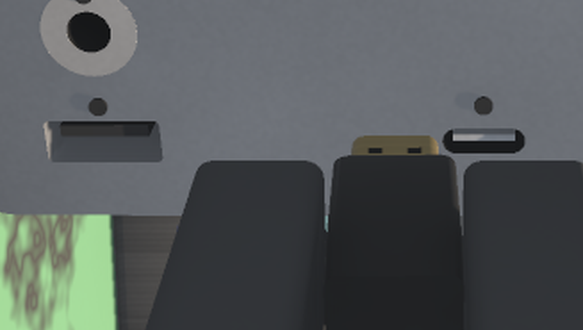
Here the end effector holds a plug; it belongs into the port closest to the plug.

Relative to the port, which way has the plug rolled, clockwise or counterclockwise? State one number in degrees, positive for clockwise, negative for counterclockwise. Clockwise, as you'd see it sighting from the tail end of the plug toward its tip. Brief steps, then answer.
Across its tip, its midline runs from (352, 146) to (437, 145)
Matched to the port, that would run from (352, 147) to (437, 144)
So it's rolled about 1° clockwise
Final answer: 1

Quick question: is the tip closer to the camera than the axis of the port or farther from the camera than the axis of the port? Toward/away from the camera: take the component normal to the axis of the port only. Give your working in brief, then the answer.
Tip at (394, 146), port at (483, 141)
Gap along the axis ≈ 11.7 mm
Pushed straight in, it lands at (401, 90)
Its miss has a component of 45.9 px closer to the camera
Scale that way ≈ 8.42 px/mm
Offset = 45.9 / 8.42 = 5.5 mm
Final answer: Closer

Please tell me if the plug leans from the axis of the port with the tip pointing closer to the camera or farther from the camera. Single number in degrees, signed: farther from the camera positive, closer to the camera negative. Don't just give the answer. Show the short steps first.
If it were straight, the plug would be seen about 30° from end-on
It's seen about 27° from end-on
Its tail end leans 30 - 27 = 3° closer to the camera, so its tip points farther from the camera
Final answer: 3

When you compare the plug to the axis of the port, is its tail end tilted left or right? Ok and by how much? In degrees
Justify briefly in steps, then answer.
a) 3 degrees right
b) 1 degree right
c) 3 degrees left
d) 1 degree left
Tip at (394, 146)
20 mm back along its center line: (394, 259)
If it were straight, that would be at (380, 266)
The difference has a component of 13.5 px right
At about 12.22 px/mm, that's 13.5 / 12.22 = 1.1 mm
Its tail end leans asin(1.1 / 20) = 3° that way, so its tip points left
Final answer: a
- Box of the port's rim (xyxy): [442, 128, 524, 153]
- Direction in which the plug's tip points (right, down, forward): [-0.02, -0.35, 0.94]
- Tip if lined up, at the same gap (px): (484, 199)
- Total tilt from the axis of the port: 4 degrees
